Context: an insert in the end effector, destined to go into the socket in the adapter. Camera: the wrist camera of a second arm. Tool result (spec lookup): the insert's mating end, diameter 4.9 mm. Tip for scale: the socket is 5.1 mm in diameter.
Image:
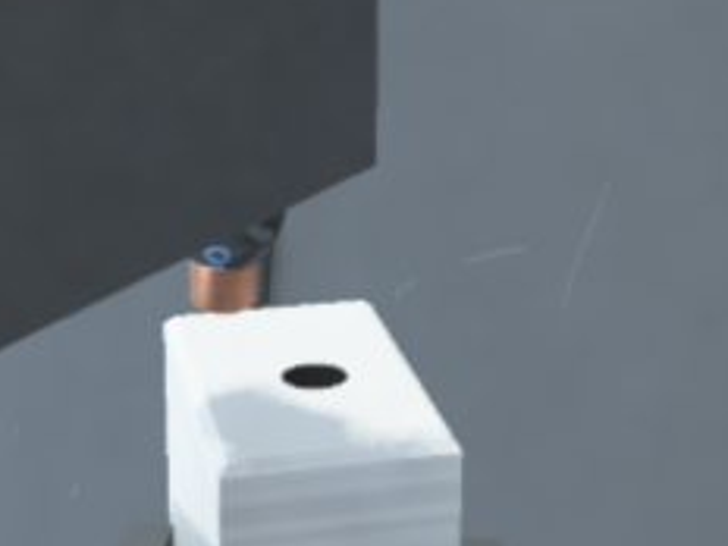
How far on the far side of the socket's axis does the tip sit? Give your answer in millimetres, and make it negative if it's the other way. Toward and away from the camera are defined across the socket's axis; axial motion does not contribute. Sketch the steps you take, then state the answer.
Tip at (222, 295), socket at (314, 376)
Gap along the axis ≈ 9.4 mm
Pushed straight in, it lands at (224, 414)
Its miss has a component of 36.3 px towards the camera
Scale that way ≈ 5.54 px/mm
Offset = 36.3 / 5.54 = 6.6 mm
Answer: -6.6
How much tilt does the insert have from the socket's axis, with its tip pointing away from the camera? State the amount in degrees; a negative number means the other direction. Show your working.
If it were straight, the insert would be seen about 69° from end-on
It's seen about 53° from end-on
Its rear end leans 69 - 53 = 16° towards the camera, so its tip points away from the camera
Answer: +16
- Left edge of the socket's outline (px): (281, 376)
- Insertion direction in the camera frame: [-0.03, 0.95, 0.30]
